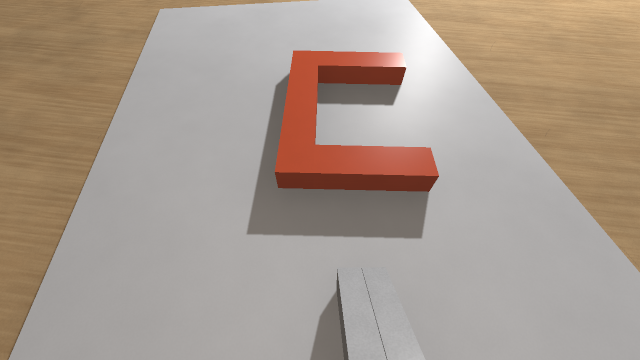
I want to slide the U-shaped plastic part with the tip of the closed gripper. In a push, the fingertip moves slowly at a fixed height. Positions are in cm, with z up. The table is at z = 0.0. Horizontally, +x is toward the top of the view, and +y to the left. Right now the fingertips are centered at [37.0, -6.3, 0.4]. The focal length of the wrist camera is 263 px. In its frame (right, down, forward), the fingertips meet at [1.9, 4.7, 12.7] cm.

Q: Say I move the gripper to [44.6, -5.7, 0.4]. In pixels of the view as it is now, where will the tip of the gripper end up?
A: [340, 156]

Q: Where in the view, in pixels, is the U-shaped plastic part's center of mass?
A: [334, 109]

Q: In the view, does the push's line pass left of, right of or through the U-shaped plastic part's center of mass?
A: Through it

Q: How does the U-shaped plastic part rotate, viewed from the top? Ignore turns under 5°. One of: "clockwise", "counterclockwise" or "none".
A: none

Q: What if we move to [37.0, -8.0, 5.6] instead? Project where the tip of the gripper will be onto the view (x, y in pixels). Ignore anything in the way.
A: [437, 232]

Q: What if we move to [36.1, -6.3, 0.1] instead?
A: [361, 299]

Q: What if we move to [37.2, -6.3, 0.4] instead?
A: [359, 272]
